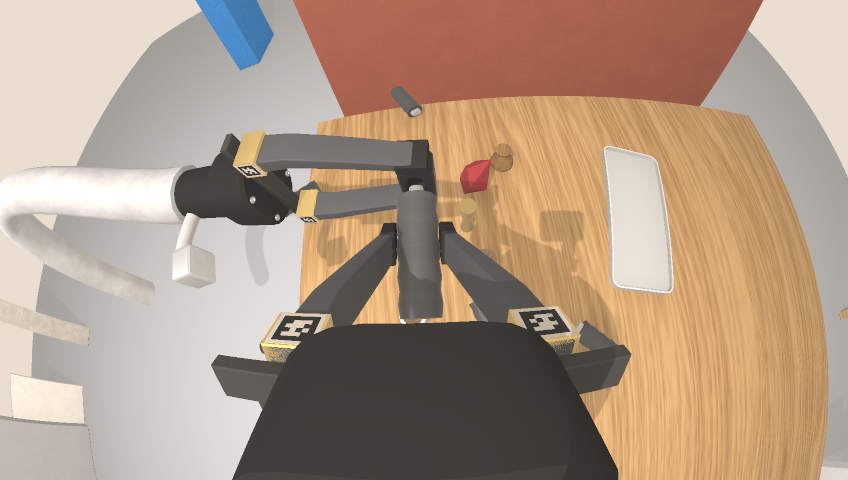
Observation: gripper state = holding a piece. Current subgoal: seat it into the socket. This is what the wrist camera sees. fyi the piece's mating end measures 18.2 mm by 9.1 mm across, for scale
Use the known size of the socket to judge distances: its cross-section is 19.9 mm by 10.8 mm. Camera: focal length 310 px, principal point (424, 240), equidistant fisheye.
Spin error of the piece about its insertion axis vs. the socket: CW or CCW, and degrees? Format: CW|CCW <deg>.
CW 6

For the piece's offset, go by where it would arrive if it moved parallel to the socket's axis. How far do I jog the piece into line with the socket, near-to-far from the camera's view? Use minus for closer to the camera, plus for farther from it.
-3.1 mm

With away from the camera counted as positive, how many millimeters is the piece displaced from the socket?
3.1 mm

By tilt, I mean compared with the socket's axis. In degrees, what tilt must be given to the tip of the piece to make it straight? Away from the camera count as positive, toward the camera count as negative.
+2°
